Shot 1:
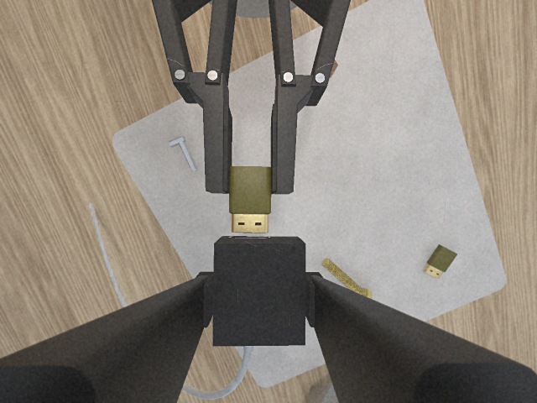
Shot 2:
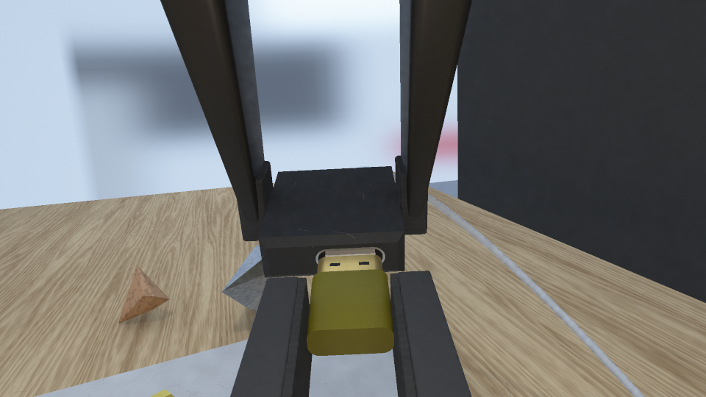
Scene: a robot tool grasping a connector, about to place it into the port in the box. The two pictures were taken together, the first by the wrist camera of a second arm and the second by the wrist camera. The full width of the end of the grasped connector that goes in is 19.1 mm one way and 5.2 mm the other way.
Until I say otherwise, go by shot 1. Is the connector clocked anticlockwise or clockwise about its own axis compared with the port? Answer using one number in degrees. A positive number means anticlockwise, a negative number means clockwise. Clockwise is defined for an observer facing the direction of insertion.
0.0
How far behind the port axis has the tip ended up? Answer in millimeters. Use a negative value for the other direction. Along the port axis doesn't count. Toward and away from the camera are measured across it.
-0.1
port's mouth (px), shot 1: (249, 237)
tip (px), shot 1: (249, 232)
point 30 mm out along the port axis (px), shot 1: (250, 178)
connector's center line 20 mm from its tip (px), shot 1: (250, 193)
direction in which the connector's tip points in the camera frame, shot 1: [-0.01, 1.00, -0.03]
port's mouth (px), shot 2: (350, 258)
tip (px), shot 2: (349, 262)
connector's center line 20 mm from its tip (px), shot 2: (350, 306)
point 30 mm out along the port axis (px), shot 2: (351, 326)
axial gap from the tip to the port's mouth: 2.4 mm
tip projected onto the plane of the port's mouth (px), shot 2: (349, 257)
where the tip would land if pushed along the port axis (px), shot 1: (249, 237)
